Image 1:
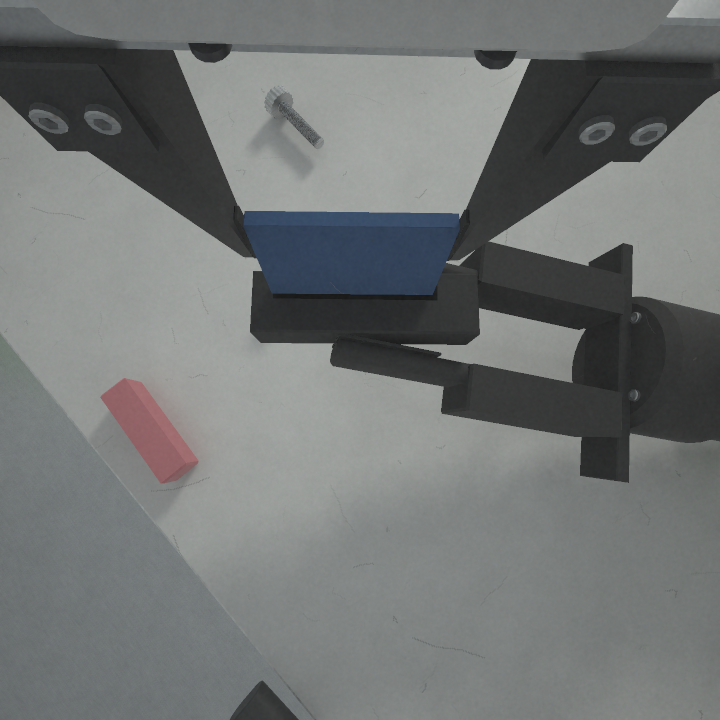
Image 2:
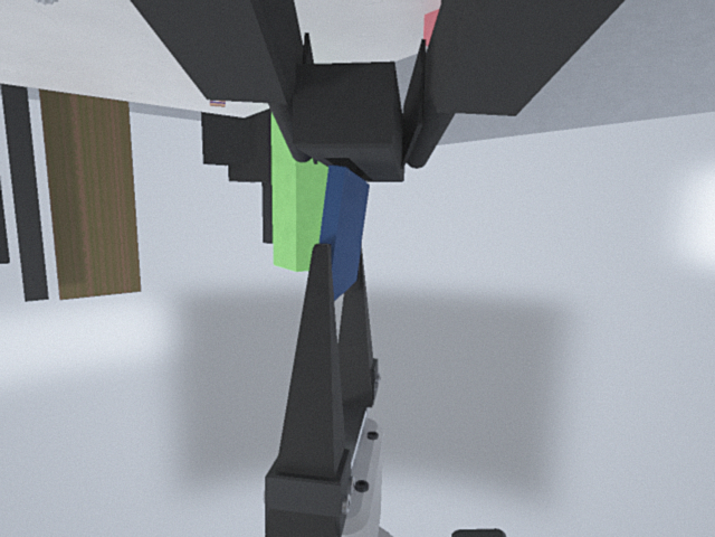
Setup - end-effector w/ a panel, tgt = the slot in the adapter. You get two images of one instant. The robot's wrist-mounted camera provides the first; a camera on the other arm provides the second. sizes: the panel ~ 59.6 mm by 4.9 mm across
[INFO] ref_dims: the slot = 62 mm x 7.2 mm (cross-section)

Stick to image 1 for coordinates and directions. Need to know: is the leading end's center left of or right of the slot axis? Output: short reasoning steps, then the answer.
Leading end at (352, 288), slot at (355, 290)
Gap along the axis ≈ 1.6 mm
Pushed straight in, it lands at (352, 290)
Its miss has a component of 3.3 px left
Scale that way ≈ 2.65 px/mm
Offset = 3.3 / 2.65 = 1.2 mm
=> left
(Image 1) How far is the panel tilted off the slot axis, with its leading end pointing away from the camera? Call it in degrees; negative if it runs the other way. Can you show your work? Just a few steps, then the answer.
Leading end at (352, 288)
30 mm back along its center line: (352, 243)
If it were straight, that would be at (352, 253)
The difference has a component of 10.8 px farther from the camera
At about 3.09 px/mm, that's 10.8 / 3.09 = 3.5 mm
Its tail end leans asin(3.5 / 30) = 7° that way, so its leading end points closer to the camera
=> -7
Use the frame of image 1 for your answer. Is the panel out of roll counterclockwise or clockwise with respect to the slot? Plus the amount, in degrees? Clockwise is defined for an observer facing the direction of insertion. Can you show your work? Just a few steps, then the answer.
Across its leading end, its midline runs from (272, 287) to (432, 289)
Matched to the slot, that would run from (272, 287) to (432, 289)
So it's rolled about 0°
=> 0°
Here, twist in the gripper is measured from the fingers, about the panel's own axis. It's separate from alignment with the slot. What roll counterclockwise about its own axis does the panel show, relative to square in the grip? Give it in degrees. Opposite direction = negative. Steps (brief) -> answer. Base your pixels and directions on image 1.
Across its leading end, its midline runs from (272, 287) to (432, 289)
Square in the fingers, that would run from (272, 287) to (432, 289)
So it's rolled about 0°
=> 0
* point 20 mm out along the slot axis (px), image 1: (356, 269)
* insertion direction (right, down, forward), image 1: [-0.02, 0.18, 0.98]
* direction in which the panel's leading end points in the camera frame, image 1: [-0.02, 0.29, 0.96]
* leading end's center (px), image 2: (353, 176)
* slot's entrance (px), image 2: (353, 171)
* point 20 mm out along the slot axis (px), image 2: (351, 229)
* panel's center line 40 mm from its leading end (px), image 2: (338, 287)
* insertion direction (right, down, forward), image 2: [0.03, -0.99, -0.11]
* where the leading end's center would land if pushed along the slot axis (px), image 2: (353, 171)
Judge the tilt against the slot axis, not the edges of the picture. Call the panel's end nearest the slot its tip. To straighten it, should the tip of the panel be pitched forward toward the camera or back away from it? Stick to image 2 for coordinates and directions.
The tip should be pitched back away from the camera.
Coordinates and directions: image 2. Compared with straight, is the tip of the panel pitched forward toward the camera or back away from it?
The tip is pitched forward toward the camera.
